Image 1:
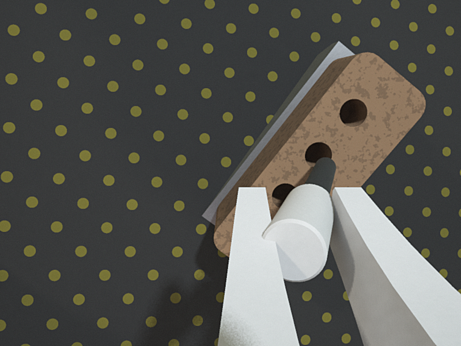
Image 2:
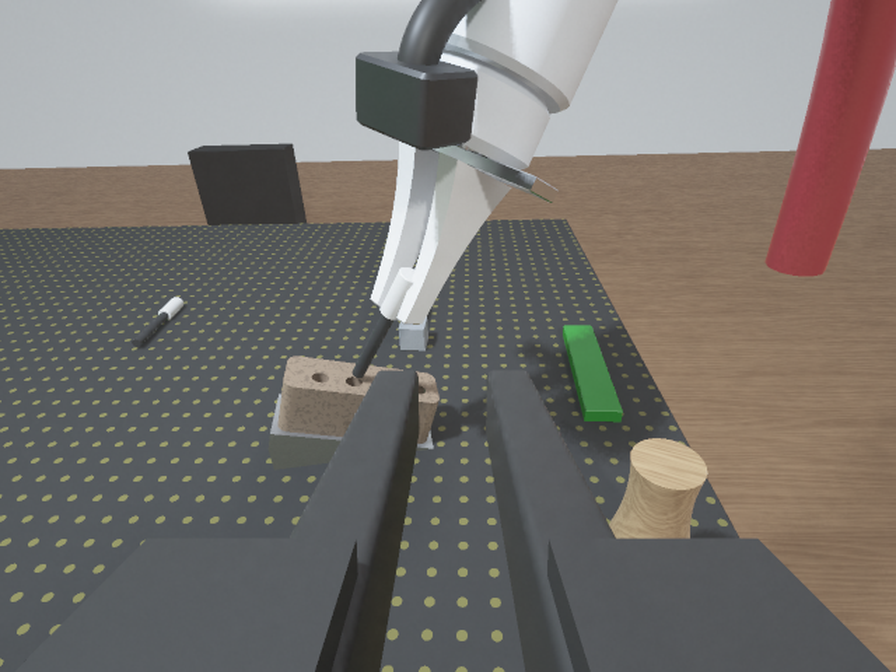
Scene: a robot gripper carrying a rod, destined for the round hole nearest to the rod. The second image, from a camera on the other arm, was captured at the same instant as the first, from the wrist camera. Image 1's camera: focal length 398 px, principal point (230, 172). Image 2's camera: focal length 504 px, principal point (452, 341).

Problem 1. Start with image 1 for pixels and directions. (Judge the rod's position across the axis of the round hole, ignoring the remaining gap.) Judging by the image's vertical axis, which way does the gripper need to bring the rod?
Up
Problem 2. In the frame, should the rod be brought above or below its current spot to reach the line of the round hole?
Above
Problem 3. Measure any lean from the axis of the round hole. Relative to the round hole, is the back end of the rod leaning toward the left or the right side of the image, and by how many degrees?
Toward the left side, 17 degrees
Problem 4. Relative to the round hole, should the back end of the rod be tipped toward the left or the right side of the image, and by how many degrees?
Toward the right side, 17 degrees
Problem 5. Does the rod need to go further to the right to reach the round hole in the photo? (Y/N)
N
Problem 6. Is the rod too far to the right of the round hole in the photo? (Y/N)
Y
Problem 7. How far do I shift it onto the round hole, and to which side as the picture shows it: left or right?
1.8 mm to the left
